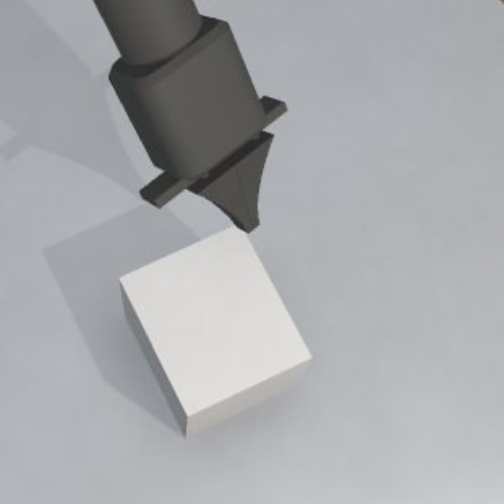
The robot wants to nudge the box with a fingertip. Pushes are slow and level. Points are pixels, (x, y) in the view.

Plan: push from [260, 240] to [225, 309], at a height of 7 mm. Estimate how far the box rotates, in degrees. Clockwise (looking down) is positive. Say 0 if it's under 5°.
-8
